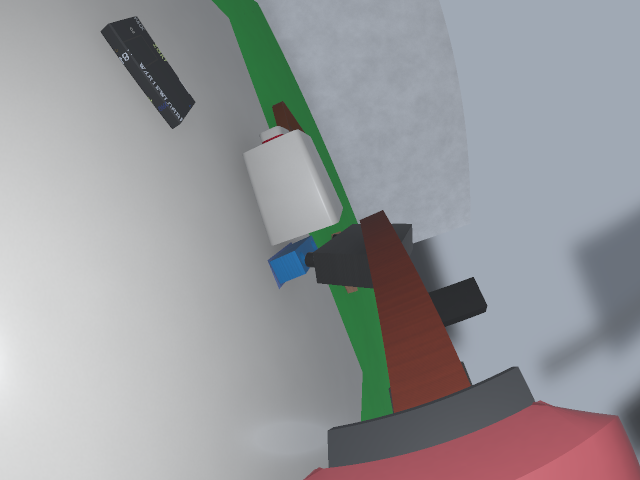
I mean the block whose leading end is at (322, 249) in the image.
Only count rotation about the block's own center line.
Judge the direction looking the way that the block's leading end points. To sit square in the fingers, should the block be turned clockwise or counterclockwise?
counterclockwise
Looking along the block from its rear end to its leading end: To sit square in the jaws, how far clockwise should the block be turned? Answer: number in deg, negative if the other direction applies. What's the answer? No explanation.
-22
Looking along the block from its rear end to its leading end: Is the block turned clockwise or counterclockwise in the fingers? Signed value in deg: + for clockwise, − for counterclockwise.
22
